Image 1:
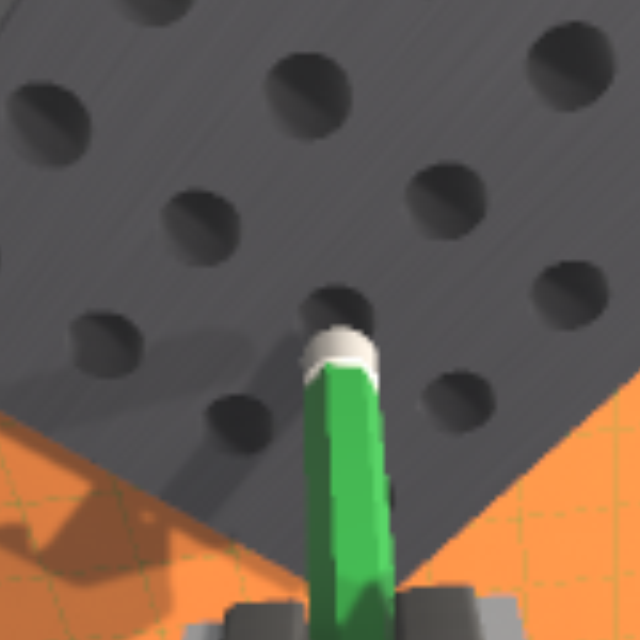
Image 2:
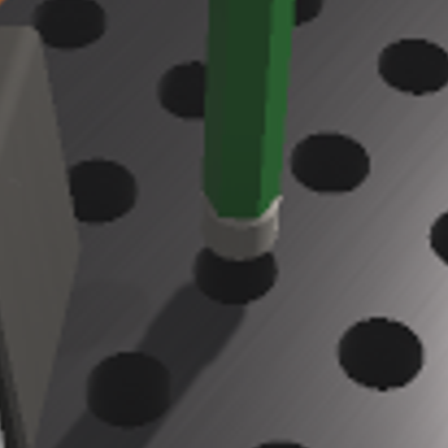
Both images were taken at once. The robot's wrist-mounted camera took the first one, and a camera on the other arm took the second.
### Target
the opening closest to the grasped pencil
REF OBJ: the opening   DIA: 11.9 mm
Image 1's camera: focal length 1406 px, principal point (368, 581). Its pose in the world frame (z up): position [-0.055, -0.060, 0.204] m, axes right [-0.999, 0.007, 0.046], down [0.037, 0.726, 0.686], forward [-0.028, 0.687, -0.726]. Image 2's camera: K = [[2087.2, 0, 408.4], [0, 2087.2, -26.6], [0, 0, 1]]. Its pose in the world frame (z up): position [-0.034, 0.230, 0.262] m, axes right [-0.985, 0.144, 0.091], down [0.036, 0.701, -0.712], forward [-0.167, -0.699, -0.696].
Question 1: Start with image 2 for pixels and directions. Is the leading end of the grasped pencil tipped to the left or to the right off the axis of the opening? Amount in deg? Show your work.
Leading end at (238, 234)
30 mm back along its center line: (247, 85)
If it were straight, that would be at (247, 85)
The difference has a component of 0.0 px to the right
At about 7.96 px/mm, that's 0.0 / 7.96 = 0.0 mm
Its back end leans asin(0.0 / 30) = 0° that way
=> 0 deg

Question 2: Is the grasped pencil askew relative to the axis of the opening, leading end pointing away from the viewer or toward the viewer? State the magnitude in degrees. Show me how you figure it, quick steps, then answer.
If it were straight, the grasped pencil would be seen about 38° from end-on
It's seen about 38° from end-on
Its back end leans 38 - 38 = 0°
=> 0 deg
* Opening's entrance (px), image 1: (335, 321)
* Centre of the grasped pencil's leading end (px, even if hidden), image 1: (339, 355)
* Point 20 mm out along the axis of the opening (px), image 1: (340, 402)
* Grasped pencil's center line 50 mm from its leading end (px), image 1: (352, 601)
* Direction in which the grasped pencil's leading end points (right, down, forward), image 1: [-0.05, -0.69, 0.73]
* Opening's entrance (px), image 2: (235, 270)
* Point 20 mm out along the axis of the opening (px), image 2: (240, 177)
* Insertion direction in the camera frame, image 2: [-0.09, 0.71, 0.70]
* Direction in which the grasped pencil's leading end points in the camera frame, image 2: [-0.09, 0.71, 0.70]
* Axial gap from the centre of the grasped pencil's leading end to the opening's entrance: 8.3 mm
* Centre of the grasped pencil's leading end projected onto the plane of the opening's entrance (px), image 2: (236, 271)
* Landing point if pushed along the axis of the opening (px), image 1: (337, 322)
